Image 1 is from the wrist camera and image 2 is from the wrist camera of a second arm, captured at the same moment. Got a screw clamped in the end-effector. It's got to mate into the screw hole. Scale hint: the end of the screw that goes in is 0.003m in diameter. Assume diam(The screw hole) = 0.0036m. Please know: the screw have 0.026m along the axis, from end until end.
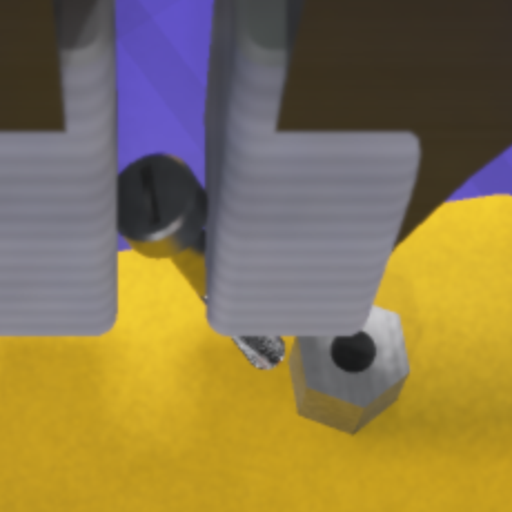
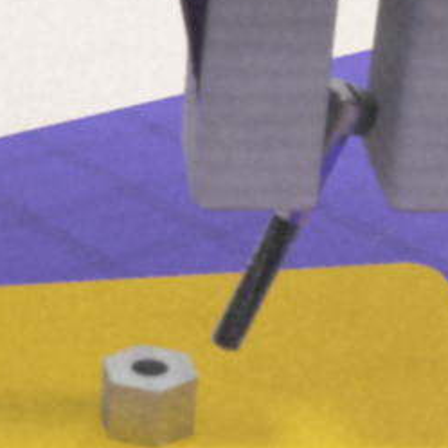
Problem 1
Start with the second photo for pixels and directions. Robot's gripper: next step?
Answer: Swing the screw's tail end 21 deg left, pivoting on its tip. Move the screw 0.67 cm left and 0.16 cm toward the camera. Then guide it straight in.
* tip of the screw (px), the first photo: (267, 352)
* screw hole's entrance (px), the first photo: (353, 350)
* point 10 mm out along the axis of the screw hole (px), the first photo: (373, 296)
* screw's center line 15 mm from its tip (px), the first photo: (206, 269)
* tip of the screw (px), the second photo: (224, 343)
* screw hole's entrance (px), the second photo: (149, 367)
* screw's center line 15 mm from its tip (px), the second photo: (296, 203)
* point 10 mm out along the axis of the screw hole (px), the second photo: (155, 269)
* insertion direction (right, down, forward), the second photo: [0.01, 0.84, 0.54]
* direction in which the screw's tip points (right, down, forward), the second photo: [-0.34, 0.78, 0.52]
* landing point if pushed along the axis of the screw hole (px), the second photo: (222, 363)
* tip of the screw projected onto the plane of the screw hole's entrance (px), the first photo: (265, 362)
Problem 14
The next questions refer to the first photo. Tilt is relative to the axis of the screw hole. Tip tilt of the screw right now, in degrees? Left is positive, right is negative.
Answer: -20°
